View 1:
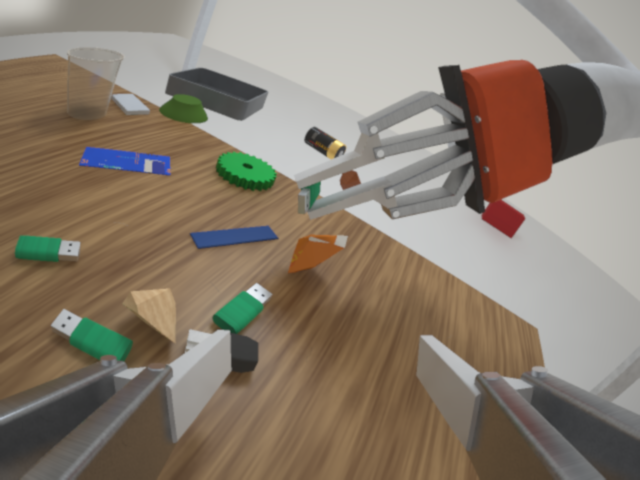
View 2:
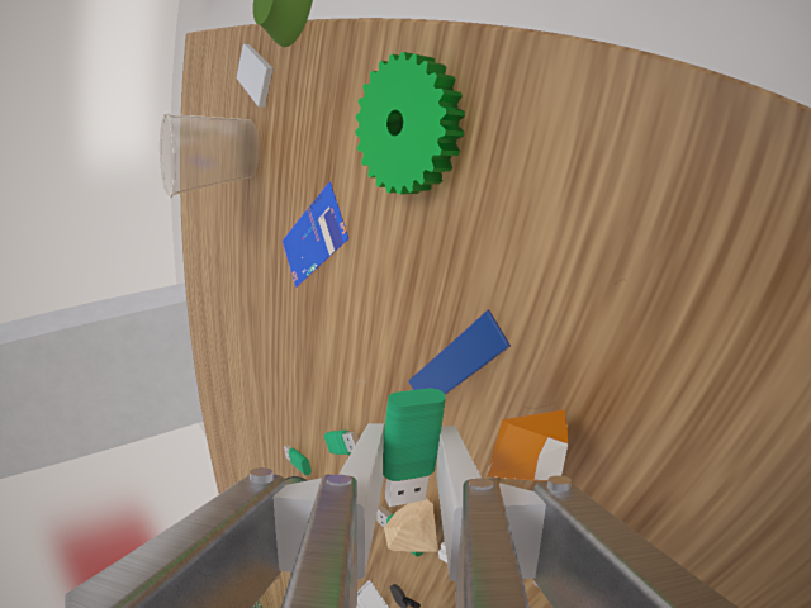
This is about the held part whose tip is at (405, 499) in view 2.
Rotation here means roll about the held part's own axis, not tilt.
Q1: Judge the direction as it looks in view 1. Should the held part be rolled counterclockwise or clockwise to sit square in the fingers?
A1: Counterclockwise
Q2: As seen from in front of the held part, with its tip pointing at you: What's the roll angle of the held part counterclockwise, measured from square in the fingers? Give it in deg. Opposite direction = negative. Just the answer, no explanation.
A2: -20
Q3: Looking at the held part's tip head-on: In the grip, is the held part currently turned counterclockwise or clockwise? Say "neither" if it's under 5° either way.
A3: Clockwise
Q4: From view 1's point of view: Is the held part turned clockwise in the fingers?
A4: Yes
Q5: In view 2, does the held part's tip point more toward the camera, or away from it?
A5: Away
